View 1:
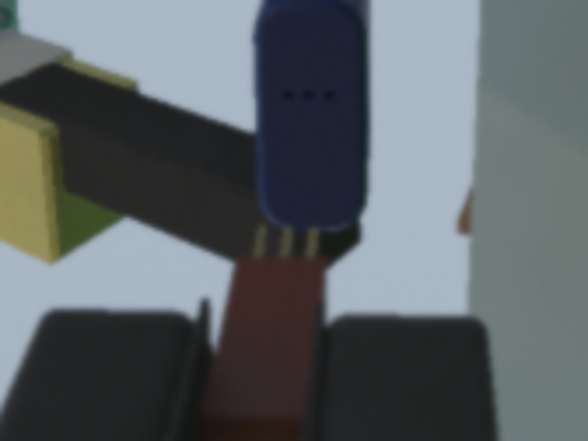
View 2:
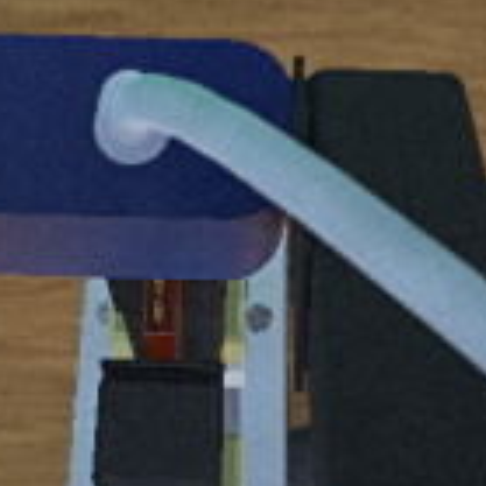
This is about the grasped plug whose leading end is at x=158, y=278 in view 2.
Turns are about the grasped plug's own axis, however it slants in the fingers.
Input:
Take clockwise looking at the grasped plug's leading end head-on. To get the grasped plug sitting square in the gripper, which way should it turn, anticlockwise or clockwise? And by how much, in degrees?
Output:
0°
